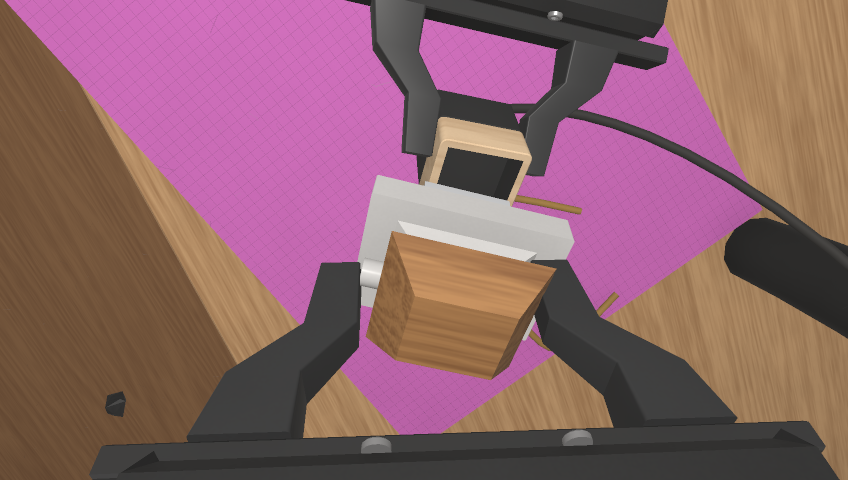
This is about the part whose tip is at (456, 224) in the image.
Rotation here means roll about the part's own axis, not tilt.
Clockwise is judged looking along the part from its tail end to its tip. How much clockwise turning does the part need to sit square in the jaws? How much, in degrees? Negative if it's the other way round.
-12
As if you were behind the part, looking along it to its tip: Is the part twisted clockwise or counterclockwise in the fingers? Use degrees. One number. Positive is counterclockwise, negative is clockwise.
-12
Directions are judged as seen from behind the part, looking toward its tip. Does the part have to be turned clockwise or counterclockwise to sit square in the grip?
Counterclockwise
